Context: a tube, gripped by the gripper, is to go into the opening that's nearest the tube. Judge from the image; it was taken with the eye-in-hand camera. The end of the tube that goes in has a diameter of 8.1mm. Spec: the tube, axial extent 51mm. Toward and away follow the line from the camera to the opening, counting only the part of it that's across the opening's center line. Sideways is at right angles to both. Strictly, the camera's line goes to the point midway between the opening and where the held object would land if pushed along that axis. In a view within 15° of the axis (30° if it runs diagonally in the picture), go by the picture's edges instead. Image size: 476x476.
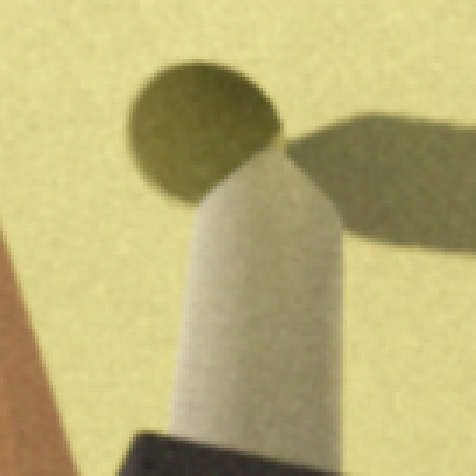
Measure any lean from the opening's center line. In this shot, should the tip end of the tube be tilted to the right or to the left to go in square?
It should be tilted to the right.
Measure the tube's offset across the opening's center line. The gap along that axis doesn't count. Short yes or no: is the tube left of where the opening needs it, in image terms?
No
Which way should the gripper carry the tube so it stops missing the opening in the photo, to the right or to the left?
It should carry it to the left.
